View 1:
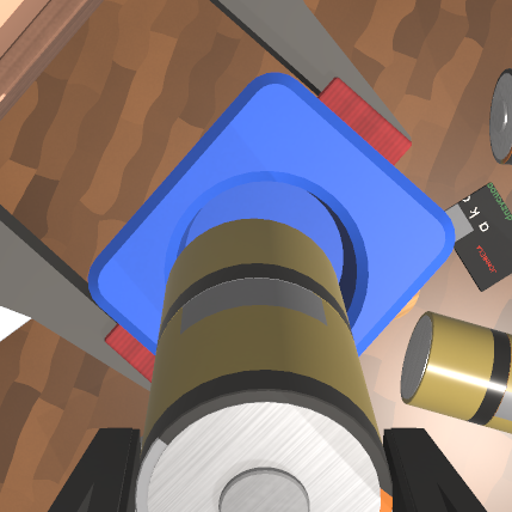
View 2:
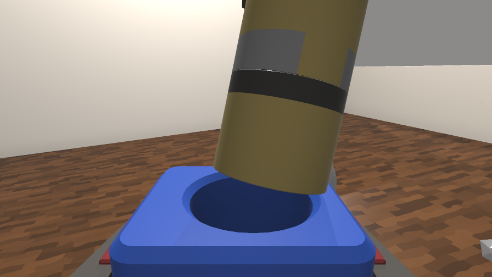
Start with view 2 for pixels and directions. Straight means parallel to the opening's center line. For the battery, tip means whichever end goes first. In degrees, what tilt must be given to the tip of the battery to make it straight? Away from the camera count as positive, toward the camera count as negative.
+13°

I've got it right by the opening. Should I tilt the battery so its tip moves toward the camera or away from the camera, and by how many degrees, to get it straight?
Tip away from the camera, 13°

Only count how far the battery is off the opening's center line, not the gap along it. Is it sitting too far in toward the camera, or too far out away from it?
Too far out away from it

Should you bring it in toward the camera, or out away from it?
In toward the camera

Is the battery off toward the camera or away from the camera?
away from the camera

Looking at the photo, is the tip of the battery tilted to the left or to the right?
To the left.

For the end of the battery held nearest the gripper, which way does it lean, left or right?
right

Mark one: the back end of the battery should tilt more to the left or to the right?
left

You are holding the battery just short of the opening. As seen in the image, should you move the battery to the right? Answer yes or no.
No

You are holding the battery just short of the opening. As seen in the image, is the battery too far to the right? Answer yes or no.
Yes
